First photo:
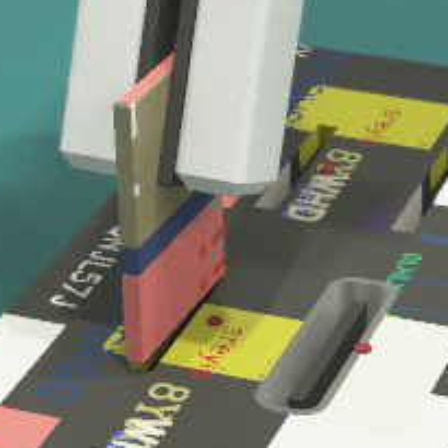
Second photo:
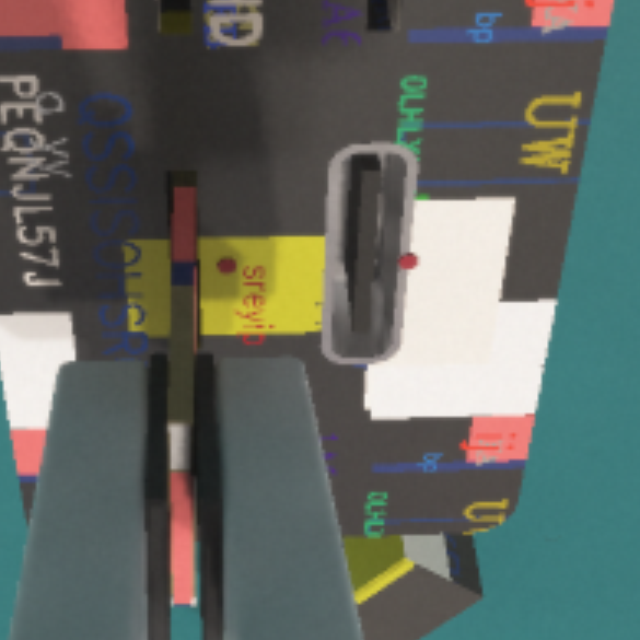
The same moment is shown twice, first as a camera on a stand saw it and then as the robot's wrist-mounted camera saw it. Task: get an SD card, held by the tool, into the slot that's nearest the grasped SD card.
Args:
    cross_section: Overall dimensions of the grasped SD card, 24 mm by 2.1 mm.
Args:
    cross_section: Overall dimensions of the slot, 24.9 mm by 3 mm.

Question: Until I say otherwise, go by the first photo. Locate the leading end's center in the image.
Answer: (177, 316)

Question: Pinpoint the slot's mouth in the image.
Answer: (181, 316)

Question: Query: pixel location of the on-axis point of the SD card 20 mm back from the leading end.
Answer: (171, 162)

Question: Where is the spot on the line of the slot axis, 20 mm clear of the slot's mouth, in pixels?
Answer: (174, 167)

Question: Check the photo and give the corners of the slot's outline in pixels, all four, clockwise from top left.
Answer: (208, 264), (231, 268), (151, 372), (127, 367)

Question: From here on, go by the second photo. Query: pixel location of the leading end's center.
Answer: (185, 279)

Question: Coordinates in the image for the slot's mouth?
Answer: (184, 265)

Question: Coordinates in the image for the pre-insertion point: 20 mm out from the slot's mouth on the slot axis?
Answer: (185, 412)

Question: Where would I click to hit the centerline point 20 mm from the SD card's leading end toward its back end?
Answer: (183, 420)

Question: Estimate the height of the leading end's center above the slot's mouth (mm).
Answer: 0.7

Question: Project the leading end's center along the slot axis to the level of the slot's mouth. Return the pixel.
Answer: (185, 274)

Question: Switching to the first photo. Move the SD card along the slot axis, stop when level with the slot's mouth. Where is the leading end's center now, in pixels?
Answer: (177, 321)

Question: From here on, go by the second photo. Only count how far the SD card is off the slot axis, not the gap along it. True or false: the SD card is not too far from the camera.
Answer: False

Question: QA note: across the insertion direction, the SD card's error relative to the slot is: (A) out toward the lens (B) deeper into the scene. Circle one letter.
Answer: B

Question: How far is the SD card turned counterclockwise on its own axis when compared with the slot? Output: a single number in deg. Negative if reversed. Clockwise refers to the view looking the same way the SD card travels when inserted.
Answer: -1

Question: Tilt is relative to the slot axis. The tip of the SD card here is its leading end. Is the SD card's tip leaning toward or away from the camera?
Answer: It's leaning away from the camera.

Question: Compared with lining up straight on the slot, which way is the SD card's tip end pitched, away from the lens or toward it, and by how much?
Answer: Away from the lens, 3°

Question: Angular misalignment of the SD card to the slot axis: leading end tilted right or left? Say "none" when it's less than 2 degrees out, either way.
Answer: none
